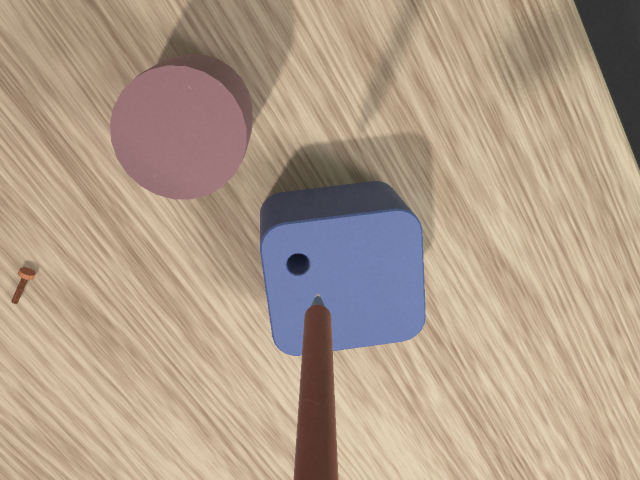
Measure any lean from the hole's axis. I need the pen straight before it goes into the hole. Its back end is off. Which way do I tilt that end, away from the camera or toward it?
Away from the camera.
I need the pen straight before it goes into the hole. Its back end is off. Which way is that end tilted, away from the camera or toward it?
Toward the camera.
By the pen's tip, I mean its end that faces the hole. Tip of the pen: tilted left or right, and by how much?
Right by 5°
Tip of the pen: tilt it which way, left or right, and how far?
5° to the left
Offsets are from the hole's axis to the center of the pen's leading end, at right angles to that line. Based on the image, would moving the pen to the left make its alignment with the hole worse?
No
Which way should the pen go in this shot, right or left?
It should go left.
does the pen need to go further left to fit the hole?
yes
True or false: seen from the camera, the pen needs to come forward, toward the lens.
False
